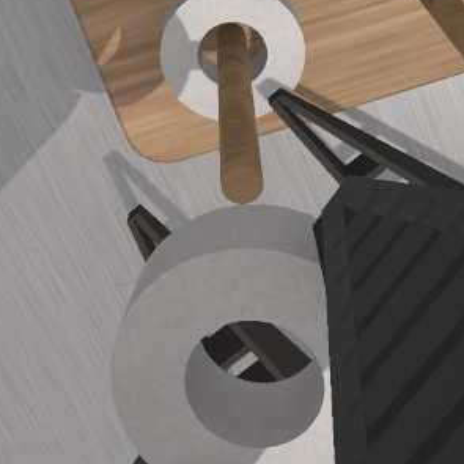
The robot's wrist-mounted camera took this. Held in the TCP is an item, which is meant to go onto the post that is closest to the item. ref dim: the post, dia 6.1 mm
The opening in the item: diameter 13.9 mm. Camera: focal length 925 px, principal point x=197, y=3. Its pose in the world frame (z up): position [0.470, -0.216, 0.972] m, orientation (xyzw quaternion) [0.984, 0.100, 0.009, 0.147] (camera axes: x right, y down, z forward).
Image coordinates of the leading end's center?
x=259, y=325
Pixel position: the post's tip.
x=242, y=185
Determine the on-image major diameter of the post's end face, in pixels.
43
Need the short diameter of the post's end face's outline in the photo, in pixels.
38
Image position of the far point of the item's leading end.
x=267, y=443
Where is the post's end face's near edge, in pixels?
x=240, y=165
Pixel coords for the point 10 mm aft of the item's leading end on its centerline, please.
x=254, y=378
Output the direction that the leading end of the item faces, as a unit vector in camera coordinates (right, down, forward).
[0.12, -0.18, 0.98]
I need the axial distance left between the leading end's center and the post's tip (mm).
31
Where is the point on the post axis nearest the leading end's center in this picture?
x=252, y=321
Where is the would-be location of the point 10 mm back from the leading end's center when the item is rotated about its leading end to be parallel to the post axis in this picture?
x=265, y=388
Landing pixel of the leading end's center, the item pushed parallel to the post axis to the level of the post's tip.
x=248, y=188
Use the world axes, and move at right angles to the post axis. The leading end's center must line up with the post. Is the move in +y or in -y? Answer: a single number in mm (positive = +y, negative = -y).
0
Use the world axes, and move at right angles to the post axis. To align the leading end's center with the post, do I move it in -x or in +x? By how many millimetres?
1 mm -x
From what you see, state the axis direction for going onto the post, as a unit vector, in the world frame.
[0.00, 0.00, -1.00]
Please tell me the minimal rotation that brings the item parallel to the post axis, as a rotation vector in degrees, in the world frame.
[5, 7, 0]
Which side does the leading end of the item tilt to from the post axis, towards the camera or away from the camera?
away
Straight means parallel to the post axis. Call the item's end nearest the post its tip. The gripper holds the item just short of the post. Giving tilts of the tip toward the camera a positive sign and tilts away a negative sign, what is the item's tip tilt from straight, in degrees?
-7°
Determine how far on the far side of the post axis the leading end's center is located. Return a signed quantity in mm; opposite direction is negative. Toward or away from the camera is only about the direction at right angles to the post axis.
1
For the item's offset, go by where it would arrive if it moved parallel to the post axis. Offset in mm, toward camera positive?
-1 mm
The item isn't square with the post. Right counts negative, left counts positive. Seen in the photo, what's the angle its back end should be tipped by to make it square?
-6°
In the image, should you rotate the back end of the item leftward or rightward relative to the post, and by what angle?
Rightward, 6°
